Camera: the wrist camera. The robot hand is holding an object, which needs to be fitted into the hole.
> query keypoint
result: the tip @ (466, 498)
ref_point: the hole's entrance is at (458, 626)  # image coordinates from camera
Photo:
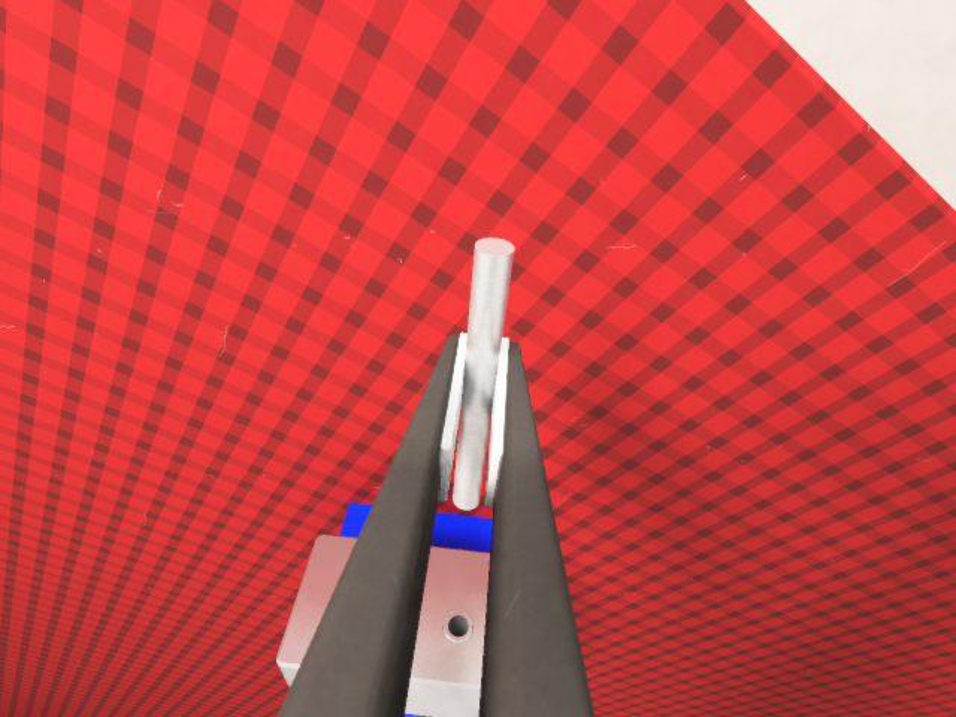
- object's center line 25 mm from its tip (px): (474, 429)
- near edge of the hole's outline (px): (457, 636)
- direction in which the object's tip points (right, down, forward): [-0.08, 0.79, 0.61]
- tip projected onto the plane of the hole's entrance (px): (453, 622)
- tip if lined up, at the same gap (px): (473, 502)

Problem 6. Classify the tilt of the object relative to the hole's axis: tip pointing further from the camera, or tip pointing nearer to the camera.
nearer

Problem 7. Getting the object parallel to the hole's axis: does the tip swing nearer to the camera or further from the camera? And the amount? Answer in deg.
5 deg further
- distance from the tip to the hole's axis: 2.2 mm
